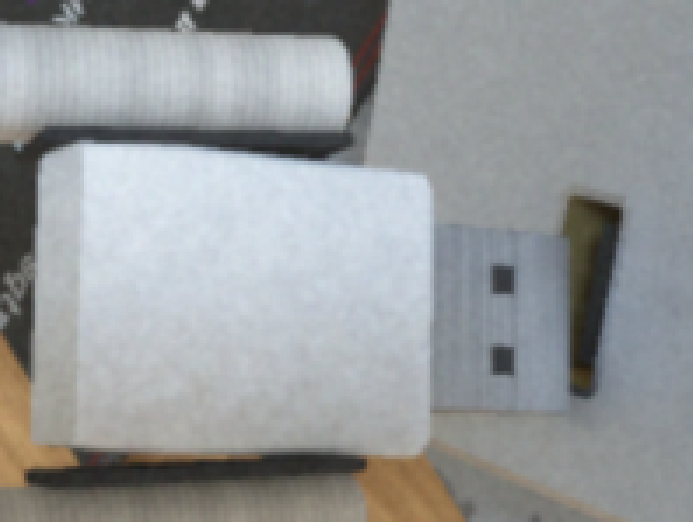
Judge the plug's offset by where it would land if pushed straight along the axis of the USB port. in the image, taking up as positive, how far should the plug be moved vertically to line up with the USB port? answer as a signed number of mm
+2 mm

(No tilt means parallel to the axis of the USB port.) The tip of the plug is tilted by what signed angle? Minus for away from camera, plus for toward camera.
+10°

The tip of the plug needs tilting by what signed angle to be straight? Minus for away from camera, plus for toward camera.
-10°

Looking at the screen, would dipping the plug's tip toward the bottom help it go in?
No

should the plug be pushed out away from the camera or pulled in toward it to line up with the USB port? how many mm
pulled in toward the camera, 2 mm

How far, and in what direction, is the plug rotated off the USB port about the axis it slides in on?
17 degrees counterclockwise
